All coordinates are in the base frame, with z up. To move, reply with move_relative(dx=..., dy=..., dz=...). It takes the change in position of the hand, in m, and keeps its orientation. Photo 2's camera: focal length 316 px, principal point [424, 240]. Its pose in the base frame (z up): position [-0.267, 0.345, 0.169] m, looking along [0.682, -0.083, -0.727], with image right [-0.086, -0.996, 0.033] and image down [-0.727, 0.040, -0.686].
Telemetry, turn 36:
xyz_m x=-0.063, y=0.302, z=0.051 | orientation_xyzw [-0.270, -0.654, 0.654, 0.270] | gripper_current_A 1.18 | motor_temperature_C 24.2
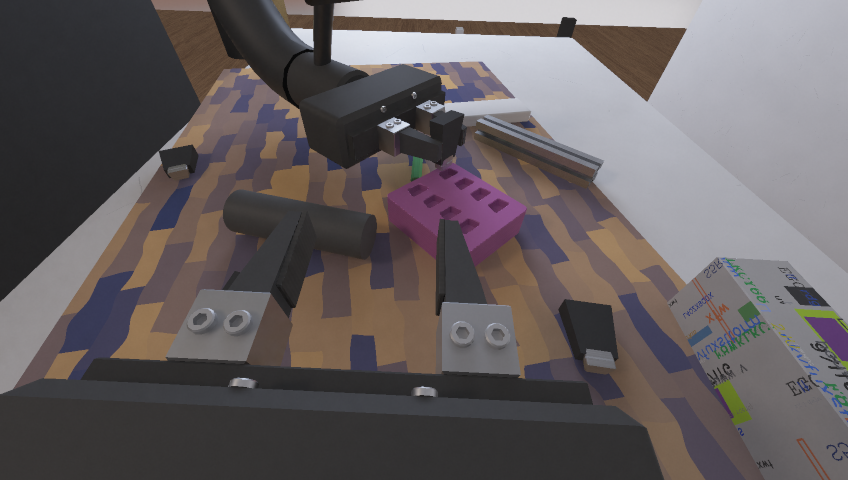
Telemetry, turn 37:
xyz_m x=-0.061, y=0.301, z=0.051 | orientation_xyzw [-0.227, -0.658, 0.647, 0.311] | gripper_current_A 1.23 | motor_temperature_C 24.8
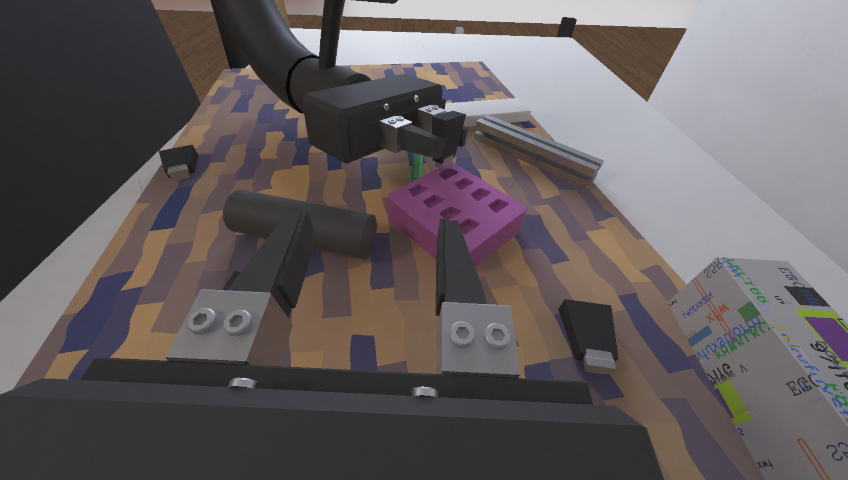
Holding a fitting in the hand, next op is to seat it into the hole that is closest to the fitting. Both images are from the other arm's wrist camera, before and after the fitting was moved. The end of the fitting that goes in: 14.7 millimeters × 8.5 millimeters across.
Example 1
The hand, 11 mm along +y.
move_relative(dx=0.000, dy=0.011, dz=0.000)
